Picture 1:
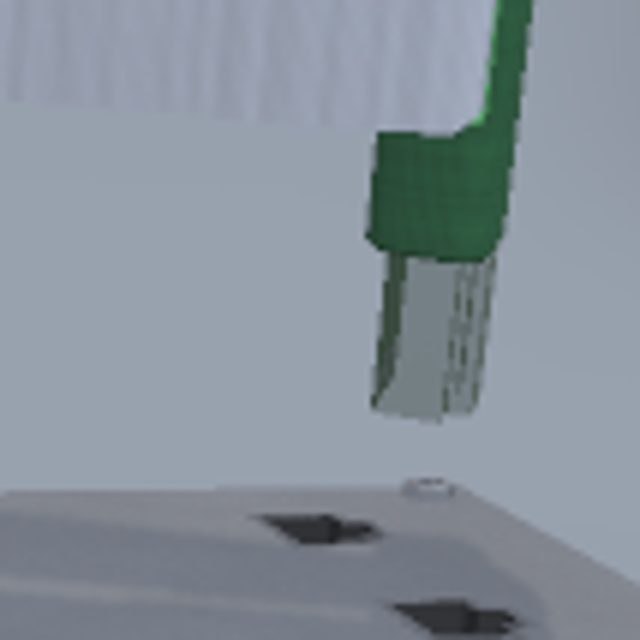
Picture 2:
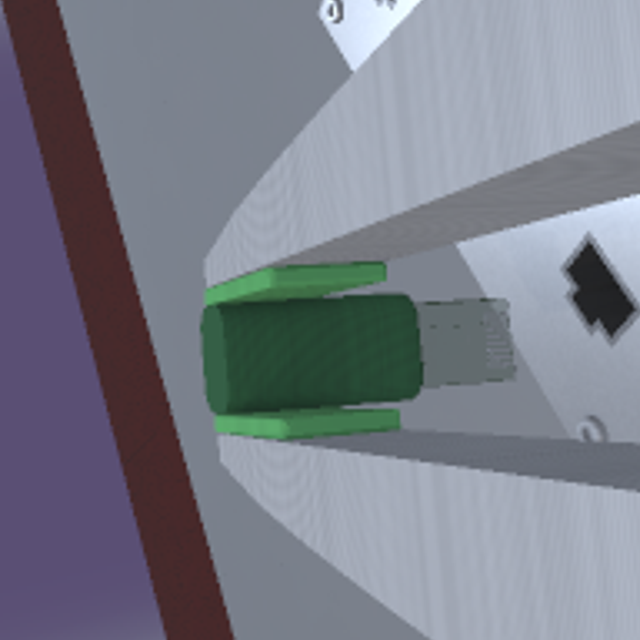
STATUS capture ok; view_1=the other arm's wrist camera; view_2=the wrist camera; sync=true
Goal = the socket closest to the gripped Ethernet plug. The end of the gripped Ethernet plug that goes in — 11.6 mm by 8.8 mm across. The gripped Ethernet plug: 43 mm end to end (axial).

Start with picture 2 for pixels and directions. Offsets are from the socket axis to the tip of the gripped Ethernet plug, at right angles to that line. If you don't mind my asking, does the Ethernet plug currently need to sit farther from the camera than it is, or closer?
closer
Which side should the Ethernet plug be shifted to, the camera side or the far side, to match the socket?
The camera side, 8 mm.
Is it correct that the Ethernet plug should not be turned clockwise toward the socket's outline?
Yes
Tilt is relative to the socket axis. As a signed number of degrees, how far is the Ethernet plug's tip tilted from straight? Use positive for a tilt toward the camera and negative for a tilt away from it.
+4°
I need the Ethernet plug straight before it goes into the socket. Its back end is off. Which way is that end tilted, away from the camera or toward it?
Away from the camera.
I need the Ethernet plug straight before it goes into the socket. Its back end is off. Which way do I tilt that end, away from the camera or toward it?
Toward the camera.
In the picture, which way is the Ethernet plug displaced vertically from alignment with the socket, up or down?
Down
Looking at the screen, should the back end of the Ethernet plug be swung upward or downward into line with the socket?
downward
